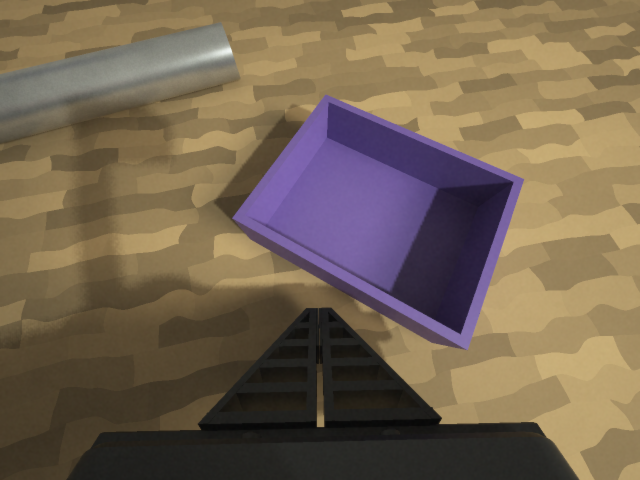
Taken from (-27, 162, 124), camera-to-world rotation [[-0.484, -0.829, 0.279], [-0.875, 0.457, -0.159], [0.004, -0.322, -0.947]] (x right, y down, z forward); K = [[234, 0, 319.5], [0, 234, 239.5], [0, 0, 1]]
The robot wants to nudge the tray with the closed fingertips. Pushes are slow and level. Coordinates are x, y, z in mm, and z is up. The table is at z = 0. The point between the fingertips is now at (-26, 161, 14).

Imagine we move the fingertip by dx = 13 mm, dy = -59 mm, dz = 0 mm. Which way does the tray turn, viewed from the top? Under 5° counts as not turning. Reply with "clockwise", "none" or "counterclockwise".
counterclockwise

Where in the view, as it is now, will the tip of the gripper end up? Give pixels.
(409, 233)
